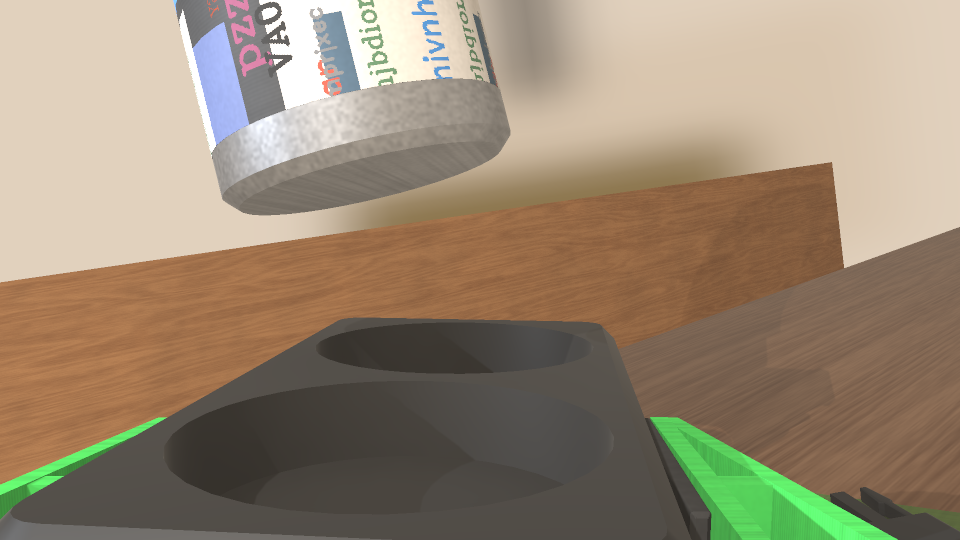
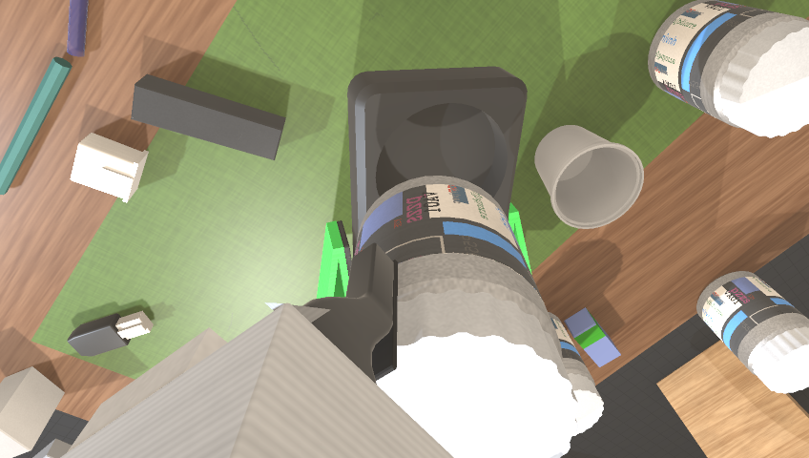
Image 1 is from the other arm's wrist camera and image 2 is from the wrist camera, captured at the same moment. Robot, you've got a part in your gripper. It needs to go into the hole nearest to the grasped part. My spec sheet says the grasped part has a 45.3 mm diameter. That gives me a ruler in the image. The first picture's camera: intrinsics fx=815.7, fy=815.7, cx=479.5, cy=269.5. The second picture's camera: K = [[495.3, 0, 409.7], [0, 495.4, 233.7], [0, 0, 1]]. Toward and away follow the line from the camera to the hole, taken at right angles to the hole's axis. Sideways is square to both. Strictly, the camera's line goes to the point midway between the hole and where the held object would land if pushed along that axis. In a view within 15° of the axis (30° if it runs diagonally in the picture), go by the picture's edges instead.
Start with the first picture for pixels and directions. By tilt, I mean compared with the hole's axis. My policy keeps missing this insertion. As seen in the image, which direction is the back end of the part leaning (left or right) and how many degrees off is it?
Left, 13.8 degrees
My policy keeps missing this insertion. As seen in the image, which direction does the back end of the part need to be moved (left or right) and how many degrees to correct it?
Right, 13.8 degrees
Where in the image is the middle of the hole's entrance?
(455,343)
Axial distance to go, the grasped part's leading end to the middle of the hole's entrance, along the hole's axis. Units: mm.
27 mm
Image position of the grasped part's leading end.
(373,181)
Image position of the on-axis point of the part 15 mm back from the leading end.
(350,88)
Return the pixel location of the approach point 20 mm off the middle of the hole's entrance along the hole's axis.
(455,226)
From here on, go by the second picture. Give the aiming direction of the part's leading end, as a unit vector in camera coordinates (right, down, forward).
[-0.01, -0.46, 0.89]
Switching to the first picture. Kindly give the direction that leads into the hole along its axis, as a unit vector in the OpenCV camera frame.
[0.00, 1.00, 0.09]
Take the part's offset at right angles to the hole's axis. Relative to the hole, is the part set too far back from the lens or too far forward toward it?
Too far forward toward the lens, 8 mm.
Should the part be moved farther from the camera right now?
Yes
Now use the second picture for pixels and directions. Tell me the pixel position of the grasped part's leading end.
(433,244)
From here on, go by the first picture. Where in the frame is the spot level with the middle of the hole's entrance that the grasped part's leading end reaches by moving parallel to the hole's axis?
(374,353)
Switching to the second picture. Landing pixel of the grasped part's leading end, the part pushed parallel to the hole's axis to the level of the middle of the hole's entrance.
(409,201)
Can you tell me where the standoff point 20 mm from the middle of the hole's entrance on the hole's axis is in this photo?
(464,199)
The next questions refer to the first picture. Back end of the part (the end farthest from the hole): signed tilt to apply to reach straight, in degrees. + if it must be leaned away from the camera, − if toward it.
-7.6°
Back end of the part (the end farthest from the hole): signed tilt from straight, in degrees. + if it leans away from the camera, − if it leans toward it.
7.6°
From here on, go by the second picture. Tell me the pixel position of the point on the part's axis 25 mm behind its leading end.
(439,292)
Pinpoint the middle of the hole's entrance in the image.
(443,171)
